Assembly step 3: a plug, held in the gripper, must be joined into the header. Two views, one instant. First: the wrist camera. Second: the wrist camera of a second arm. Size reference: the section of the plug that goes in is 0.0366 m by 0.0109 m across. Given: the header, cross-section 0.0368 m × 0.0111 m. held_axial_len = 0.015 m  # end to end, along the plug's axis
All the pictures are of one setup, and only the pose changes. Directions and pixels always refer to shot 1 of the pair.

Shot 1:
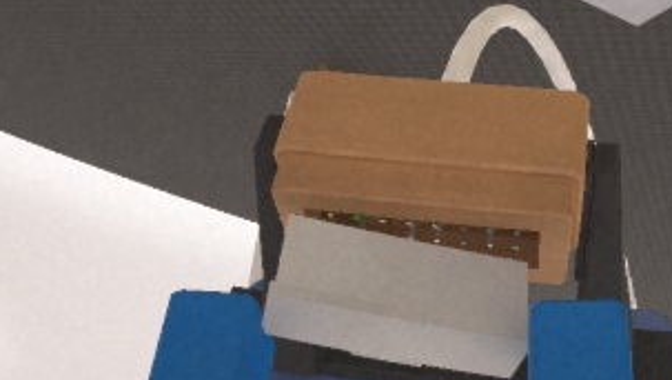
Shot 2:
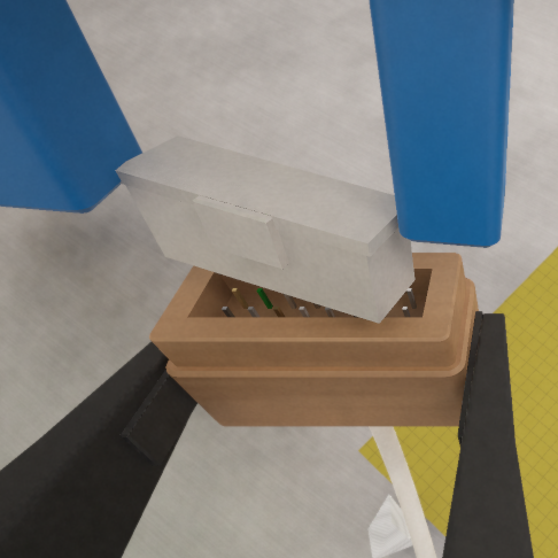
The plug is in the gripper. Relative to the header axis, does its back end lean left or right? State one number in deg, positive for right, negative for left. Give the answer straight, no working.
5
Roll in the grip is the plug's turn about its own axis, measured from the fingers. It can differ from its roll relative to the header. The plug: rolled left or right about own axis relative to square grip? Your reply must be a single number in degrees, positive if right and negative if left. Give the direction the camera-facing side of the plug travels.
18
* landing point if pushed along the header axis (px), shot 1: [407, 236]
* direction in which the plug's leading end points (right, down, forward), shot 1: [0.00, -0.65, 0.76]

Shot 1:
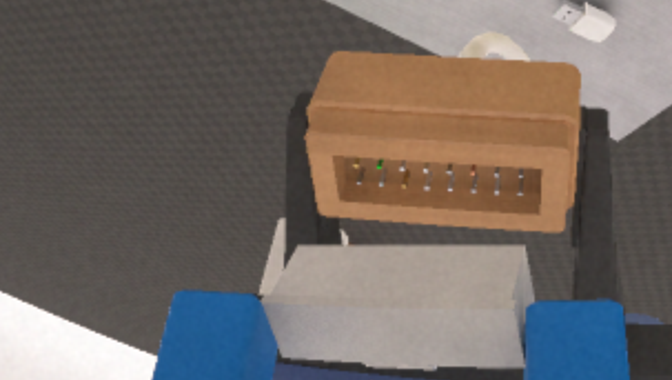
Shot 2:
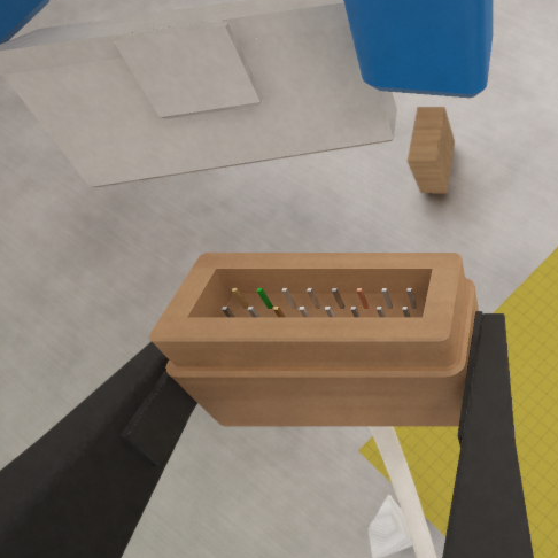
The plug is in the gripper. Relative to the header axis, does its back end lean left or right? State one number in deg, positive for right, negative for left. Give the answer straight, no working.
-6
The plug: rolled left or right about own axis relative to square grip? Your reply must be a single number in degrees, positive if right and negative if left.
-9
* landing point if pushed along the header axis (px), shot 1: [435, 173]
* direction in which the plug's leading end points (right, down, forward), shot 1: [0.17, -0.44, 0.88]
